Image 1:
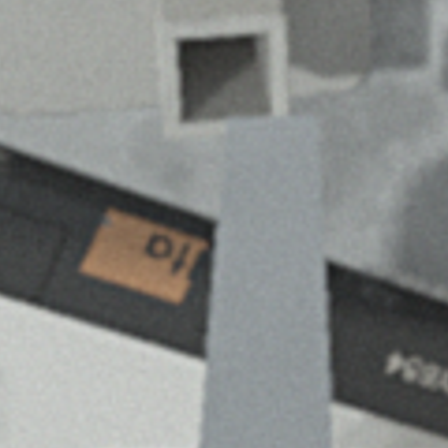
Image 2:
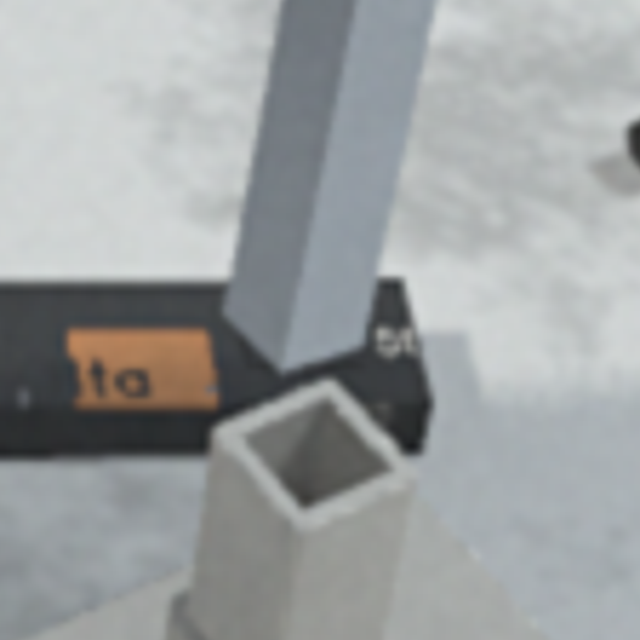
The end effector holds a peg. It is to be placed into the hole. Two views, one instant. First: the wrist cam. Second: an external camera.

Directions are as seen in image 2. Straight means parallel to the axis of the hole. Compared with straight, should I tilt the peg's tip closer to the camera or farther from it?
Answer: Farther from the camera.
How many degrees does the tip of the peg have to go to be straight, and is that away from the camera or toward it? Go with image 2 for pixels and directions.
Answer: 8°, away from the camera
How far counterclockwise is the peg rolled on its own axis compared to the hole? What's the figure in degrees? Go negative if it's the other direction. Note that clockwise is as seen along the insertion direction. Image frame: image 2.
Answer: 0
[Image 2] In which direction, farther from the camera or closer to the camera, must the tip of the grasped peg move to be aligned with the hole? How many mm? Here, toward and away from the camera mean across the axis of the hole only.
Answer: 1 mm farther
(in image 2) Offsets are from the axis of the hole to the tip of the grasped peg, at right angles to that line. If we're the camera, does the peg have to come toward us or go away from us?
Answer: away from us
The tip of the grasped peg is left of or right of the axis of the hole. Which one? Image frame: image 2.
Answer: left
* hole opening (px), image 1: [225, 78]
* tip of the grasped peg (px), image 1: [273, 155]
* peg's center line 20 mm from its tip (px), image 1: [271, 261]
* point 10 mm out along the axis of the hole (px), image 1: [230, 111]
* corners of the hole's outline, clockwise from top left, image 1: [176, 39], [269, 32], [272, 117], [182, 124]
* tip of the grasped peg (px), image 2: [292, 328]
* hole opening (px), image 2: [315, 451]
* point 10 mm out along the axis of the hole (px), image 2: [327, 385]
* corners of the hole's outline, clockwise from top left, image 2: [239, 434], [327, 396], [392, 469], [303, 509]
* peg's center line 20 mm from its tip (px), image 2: [325, 166]
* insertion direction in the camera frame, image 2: [-0.02, 0.78, 0.63]
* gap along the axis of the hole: 18 mm
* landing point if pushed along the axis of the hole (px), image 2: [271, 453]
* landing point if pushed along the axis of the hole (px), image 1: [259, 91]
